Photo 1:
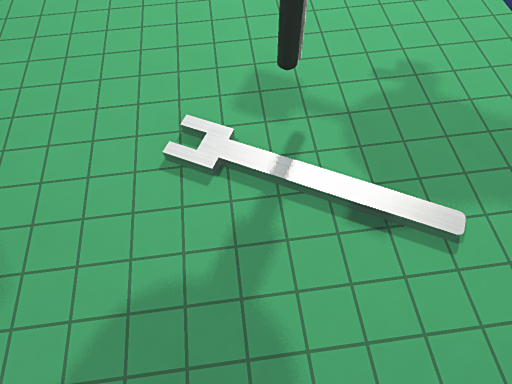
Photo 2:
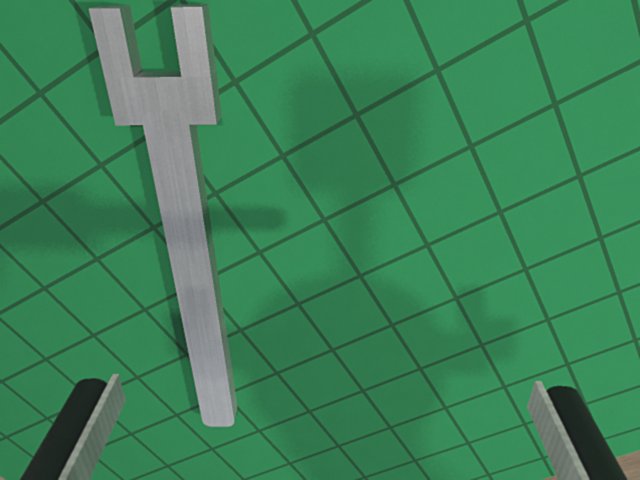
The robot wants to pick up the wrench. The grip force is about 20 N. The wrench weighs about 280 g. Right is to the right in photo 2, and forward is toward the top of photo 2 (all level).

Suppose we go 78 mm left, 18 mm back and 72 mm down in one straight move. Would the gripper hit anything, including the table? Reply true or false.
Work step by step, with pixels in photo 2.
Path of the gripper's tip: (325, 390) to (130, 279)
Height above the table: 93 mm to 21 mm
Nothing is in the way.
Answer: false
